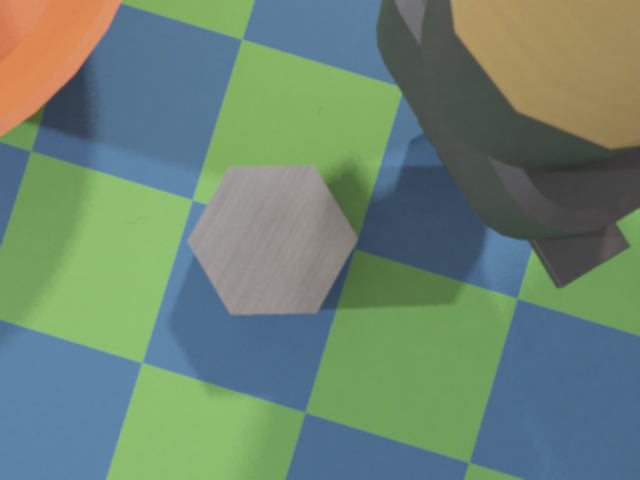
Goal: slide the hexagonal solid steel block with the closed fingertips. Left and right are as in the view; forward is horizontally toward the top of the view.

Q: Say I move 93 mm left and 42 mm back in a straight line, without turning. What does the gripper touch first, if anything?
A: The hexagonal solid steel block
